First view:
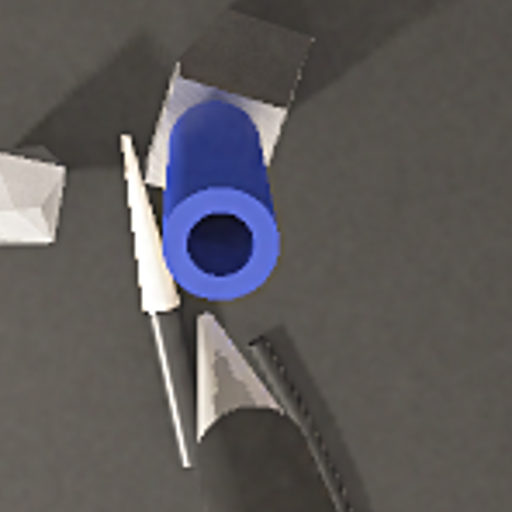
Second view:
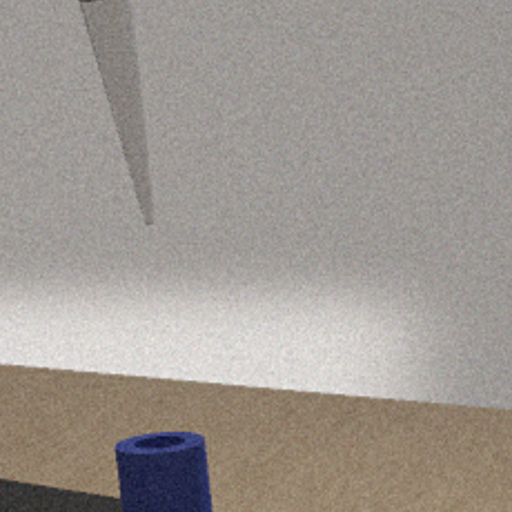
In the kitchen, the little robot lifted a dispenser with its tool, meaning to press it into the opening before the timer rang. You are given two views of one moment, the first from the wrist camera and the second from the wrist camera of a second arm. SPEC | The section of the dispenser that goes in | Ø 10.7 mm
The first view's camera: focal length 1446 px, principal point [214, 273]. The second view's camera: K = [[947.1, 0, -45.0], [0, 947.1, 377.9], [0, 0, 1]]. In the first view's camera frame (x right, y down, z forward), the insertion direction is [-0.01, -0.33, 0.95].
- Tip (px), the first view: [206, 321]
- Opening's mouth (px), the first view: [220, 244]
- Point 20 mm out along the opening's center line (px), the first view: [222, 284]
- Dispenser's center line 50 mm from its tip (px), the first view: [256, 470]
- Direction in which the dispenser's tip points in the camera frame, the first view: [-0.10, -0.27, 0.96]
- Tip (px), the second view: [150, 223]
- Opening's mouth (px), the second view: [159, 442]
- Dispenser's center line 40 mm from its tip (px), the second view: [111, 25]
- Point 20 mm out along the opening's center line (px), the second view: [149, 352]
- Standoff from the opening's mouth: 47.3 mm
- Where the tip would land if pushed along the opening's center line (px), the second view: [175, 445]
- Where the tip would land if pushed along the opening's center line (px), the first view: [204, 218]
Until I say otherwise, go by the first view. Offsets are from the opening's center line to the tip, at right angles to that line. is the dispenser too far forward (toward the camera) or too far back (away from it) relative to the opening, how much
too far forward, 4.6 mm
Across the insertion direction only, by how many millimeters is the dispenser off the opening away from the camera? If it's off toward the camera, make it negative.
-4.6 mm
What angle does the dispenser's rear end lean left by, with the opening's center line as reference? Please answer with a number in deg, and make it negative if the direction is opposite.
-5
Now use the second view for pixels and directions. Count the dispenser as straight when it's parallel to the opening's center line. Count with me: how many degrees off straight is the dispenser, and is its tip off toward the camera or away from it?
4 degrees, away from the camera.
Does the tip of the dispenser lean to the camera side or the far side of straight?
It leans to the far side, by 4°.
